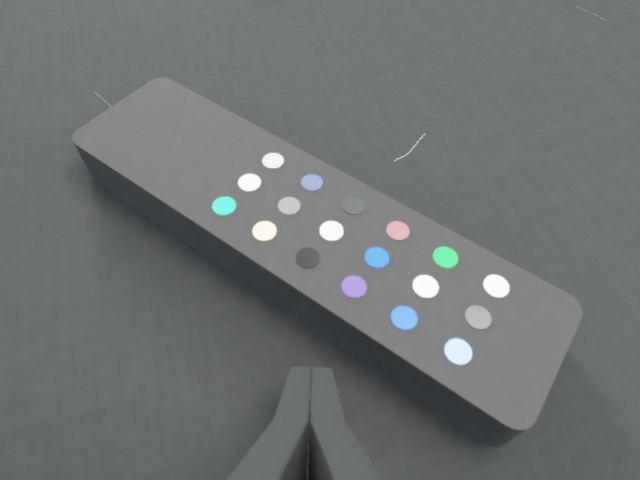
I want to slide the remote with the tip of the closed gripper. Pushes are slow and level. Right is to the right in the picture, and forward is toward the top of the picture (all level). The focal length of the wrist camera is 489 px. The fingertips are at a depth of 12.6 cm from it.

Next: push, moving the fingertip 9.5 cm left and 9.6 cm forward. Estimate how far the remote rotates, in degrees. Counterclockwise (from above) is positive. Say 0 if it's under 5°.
0

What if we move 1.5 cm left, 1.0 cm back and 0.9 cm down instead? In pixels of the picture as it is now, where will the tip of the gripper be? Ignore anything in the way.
(250, 447)

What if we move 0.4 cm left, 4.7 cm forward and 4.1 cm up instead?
(299, 151)
